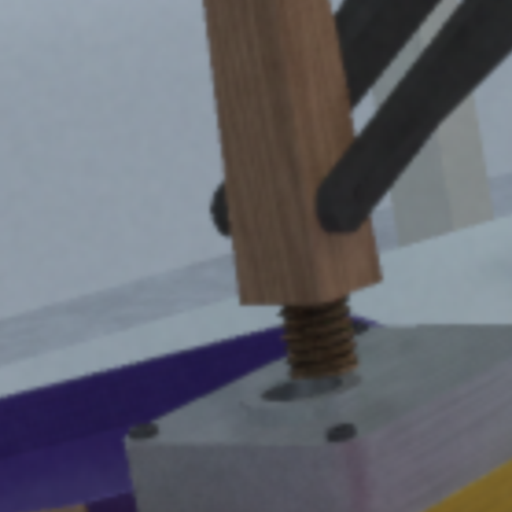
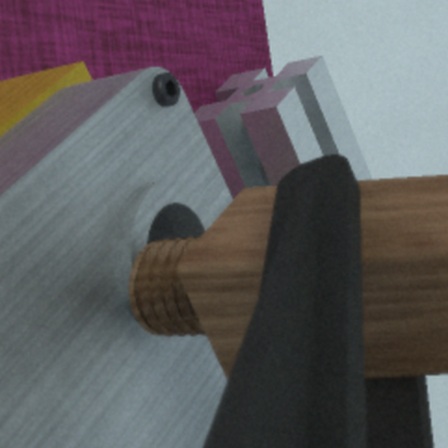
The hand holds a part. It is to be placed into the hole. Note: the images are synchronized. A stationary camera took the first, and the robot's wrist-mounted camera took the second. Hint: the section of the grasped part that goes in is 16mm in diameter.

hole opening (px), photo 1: (301, 389)
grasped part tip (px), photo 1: (324, 372)
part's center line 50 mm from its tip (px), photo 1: (287, 138)
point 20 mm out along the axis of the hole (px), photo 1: (285, 297)
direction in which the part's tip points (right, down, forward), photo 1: [0.13, 0.98, 0.16]
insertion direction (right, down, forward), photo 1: [0.15, 0.96, 0.22]
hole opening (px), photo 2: (179, 253)
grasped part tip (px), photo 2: (158, 287)
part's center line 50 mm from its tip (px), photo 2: (422, 272)
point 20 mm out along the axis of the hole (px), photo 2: (275, 240)
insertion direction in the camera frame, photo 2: [-0.86, 0.21, 0.46]
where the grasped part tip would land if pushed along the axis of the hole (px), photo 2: (154, 288)
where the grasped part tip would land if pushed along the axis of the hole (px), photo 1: (324, 376)

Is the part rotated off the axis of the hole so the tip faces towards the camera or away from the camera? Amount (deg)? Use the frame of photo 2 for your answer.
away, 2°

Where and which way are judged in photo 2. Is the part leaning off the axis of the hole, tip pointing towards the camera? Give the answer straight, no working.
no

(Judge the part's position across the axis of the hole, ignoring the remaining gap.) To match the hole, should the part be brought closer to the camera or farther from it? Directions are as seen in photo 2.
Farther

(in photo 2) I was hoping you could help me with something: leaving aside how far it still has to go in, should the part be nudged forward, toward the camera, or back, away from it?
back

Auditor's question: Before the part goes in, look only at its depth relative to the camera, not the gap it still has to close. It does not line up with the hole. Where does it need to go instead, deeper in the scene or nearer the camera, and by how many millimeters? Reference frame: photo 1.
Nearer the camera, 7.6 mm

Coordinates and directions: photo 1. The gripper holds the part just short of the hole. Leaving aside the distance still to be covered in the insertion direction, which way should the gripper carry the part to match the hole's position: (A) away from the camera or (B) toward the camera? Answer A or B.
B
